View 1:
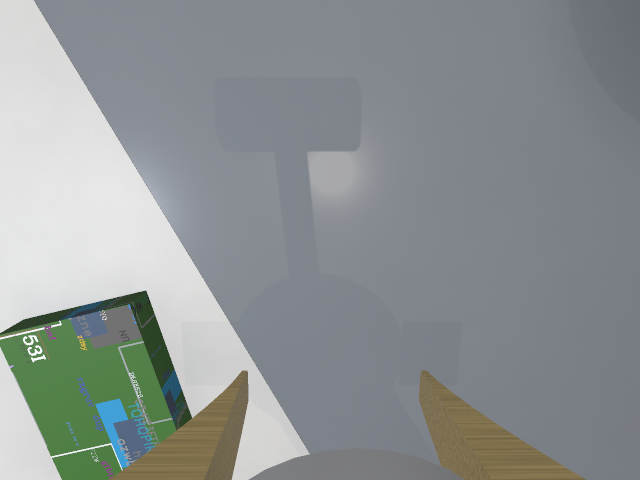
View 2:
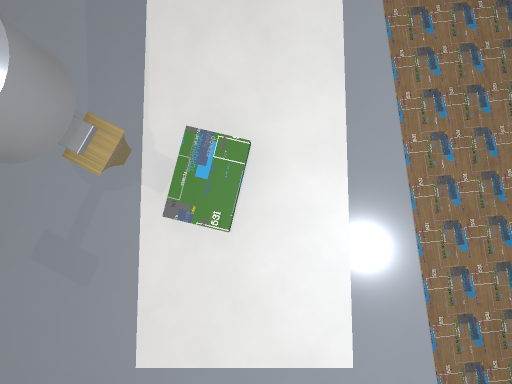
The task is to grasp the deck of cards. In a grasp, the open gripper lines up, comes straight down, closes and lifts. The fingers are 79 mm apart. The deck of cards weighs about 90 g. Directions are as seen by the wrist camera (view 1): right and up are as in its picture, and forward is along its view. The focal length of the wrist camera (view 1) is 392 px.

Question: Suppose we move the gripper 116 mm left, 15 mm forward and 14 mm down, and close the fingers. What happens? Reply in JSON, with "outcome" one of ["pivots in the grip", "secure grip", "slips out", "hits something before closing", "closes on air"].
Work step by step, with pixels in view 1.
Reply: Open fingertips: (20, 401) and (180, 401)
Their height above the table: 15 mm
Way in: clear.
The fingers overlap it by 4 mm from their tips.
Width at the pads: 71 mm
Once gripped, the pads press on it about 15° from head-on.
Weight: about 90 g
Center of mass: (107, 394), 1 mm horizontally from the middle of where it's gripped
The pads can hold that.
Answer: {"outcome": "secure grip"}
